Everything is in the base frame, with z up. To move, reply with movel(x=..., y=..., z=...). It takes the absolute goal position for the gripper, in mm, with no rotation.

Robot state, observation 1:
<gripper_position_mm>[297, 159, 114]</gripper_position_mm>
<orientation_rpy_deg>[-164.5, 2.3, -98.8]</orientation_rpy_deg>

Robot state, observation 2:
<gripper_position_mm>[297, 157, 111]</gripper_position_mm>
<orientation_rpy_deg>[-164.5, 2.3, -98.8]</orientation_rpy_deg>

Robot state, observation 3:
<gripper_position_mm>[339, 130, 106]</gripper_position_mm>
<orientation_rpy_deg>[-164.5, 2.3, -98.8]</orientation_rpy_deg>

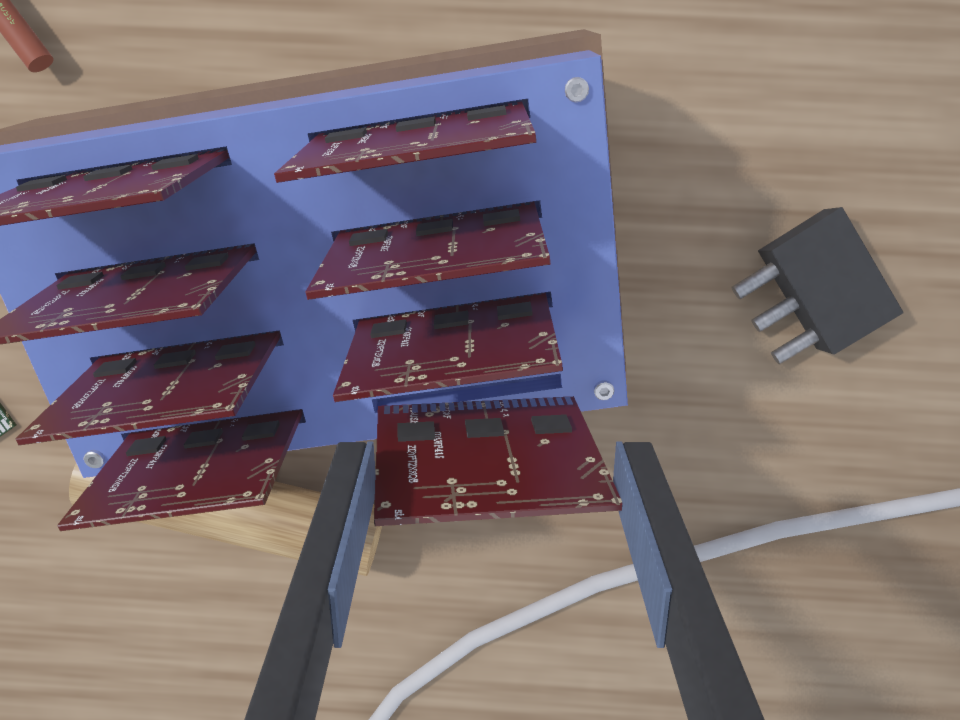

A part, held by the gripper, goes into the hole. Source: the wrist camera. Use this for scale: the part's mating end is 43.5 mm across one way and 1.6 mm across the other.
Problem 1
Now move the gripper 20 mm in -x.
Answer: movel(x=319, y=130, z=106)
